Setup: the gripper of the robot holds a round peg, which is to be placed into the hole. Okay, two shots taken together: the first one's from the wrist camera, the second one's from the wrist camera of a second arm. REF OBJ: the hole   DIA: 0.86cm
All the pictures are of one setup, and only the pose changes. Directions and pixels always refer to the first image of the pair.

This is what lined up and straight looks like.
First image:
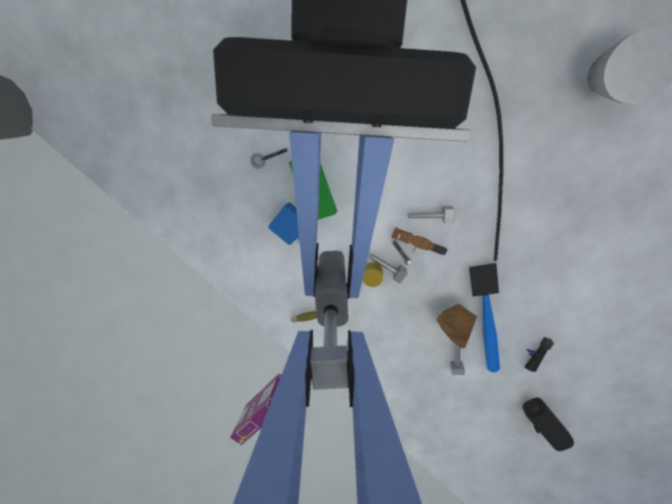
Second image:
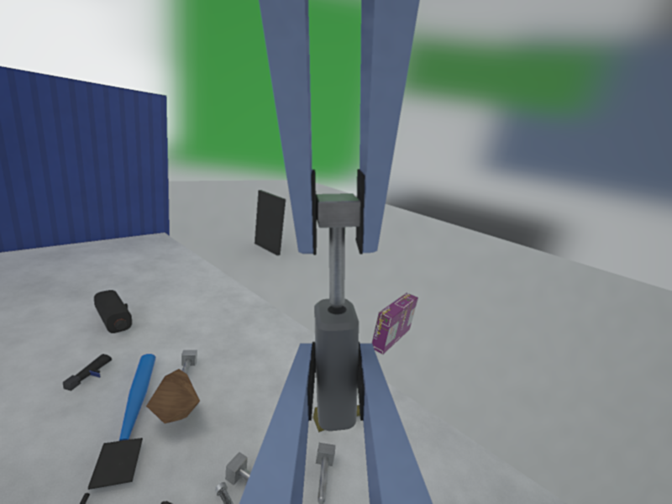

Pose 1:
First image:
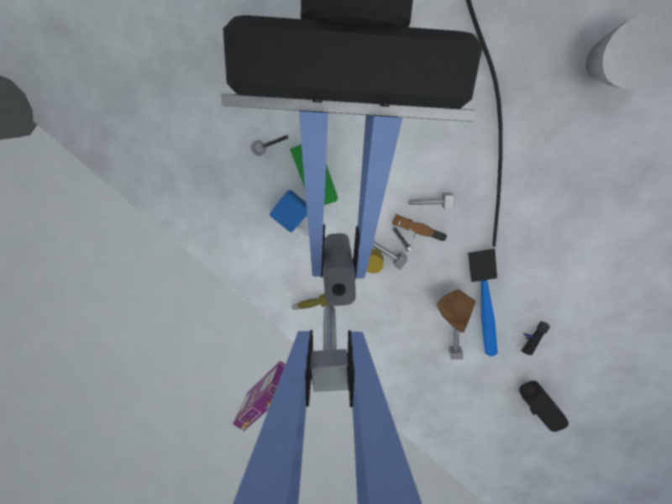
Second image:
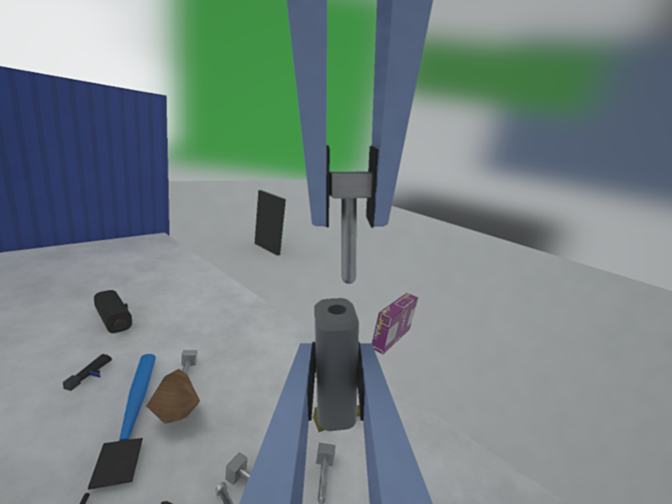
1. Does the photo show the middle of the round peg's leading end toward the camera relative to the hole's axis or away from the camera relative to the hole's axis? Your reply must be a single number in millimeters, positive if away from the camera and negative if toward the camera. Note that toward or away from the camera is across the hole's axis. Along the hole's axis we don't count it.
5.4
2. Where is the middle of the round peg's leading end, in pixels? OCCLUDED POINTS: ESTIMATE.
(329, 307)

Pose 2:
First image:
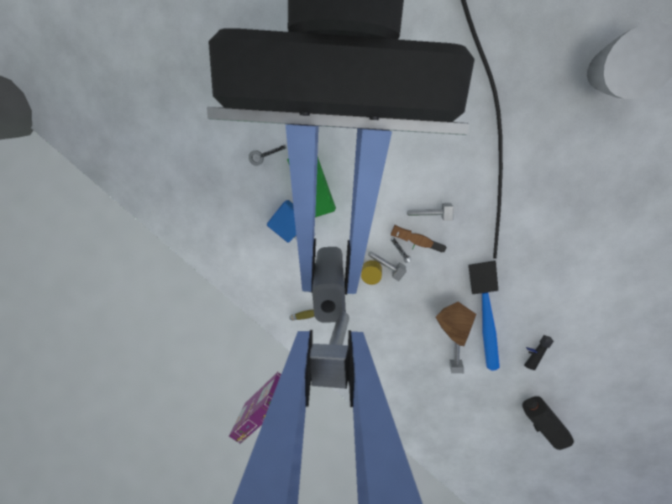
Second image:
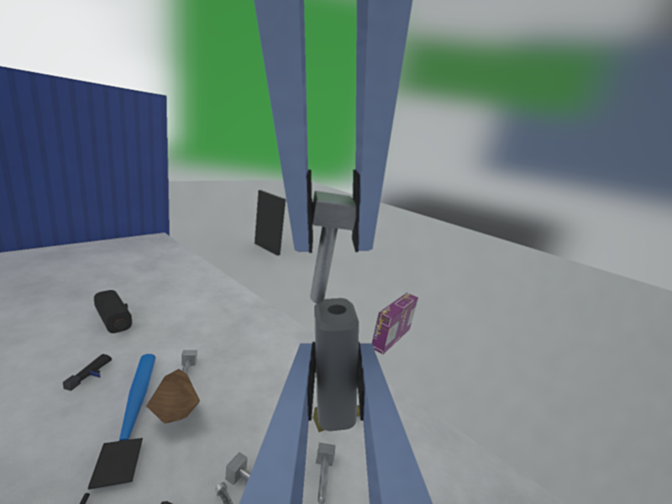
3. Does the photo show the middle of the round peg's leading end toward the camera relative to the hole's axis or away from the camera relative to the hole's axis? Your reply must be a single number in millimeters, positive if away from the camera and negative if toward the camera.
4.9
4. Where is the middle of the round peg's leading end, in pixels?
(344, 314)

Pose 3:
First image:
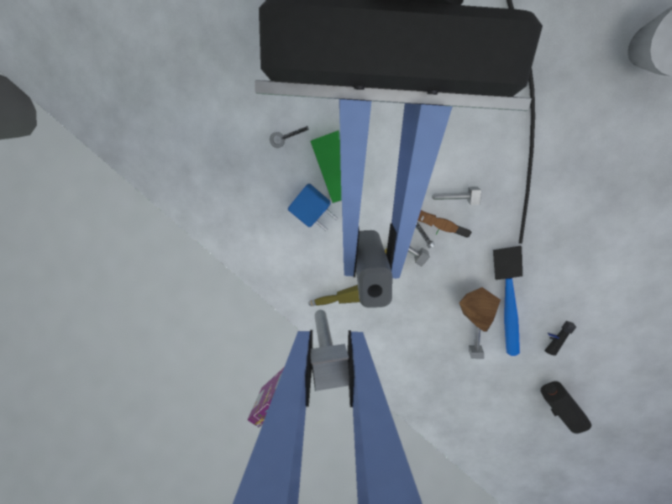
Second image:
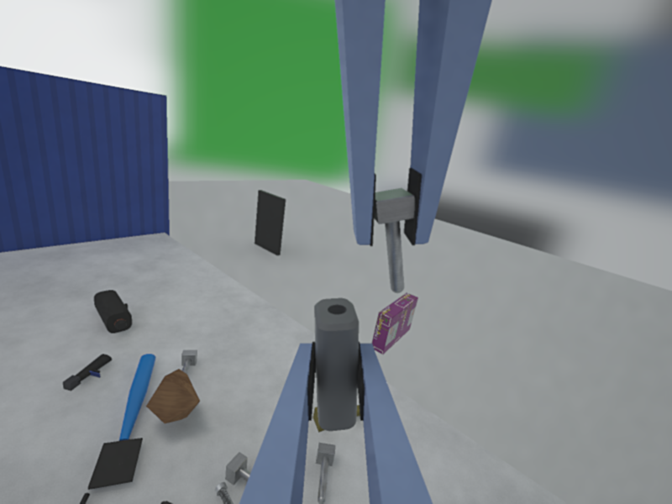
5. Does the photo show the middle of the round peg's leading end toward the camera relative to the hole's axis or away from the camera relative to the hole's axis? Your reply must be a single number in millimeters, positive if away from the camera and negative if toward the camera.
11.8
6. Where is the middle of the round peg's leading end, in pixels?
(319, 312)

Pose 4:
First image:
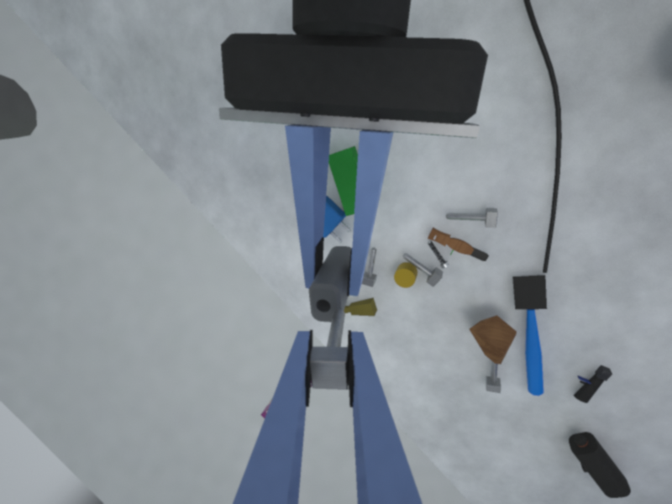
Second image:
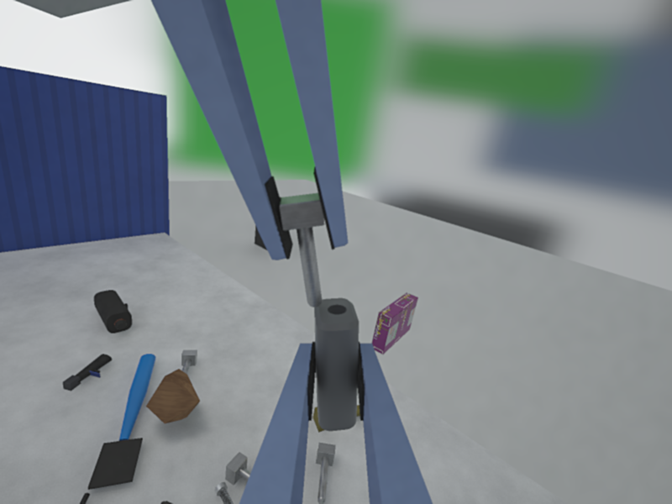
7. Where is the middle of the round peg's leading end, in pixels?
(339, 311)
